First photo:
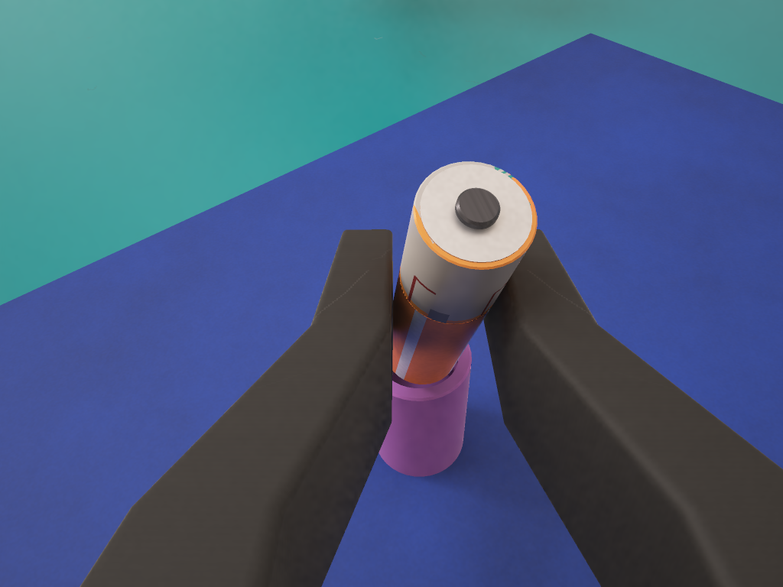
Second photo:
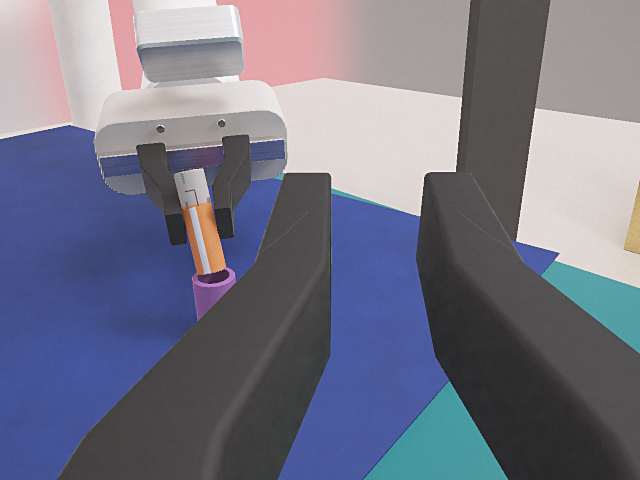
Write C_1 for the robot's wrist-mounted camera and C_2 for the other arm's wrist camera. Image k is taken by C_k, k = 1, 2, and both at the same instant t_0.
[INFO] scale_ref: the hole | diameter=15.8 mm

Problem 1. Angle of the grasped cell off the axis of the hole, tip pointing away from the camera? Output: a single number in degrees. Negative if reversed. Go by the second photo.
-20
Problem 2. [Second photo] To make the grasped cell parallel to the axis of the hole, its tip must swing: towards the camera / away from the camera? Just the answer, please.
Away
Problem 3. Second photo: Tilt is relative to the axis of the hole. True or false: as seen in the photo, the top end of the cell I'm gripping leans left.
True
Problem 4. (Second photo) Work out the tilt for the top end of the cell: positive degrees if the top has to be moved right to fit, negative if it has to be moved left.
+6°
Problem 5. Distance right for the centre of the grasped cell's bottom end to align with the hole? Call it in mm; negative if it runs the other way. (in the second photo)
0.5
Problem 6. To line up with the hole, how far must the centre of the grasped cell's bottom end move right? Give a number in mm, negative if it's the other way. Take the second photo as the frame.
0.5
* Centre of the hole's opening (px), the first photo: x=418, y=354
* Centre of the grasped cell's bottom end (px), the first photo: x=420, y=348
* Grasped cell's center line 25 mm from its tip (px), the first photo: x=441, y=297
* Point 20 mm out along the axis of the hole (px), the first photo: x=417, y=283
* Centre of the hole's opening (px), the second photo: x=213, y=275
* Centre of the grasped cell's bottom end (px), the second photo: x=212, y=271
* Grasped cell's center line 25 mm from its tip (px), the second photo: x=200, y=221
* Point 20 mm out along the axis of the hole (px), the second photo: x=209, y=239
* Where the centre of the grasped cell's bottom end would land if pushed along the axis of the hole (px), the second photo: x=212, y=275
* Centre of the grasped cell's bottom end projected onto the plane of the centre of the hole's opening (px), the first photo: x=420, y=356
